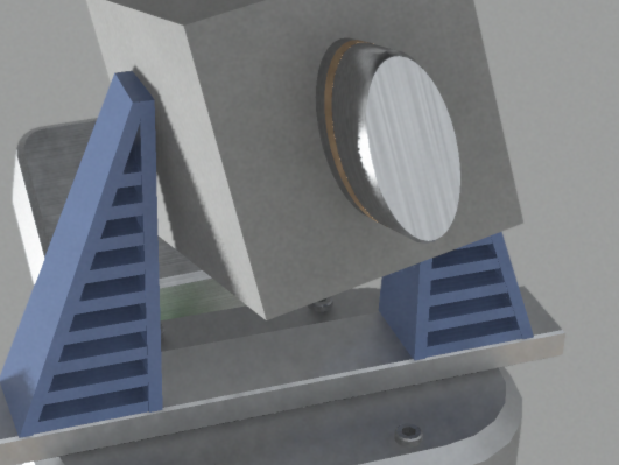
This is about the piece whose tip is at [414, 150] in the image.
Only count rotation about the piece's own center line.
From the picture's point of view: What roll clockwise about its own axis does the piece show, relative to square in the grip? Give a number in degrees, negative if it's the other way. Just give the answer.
-11
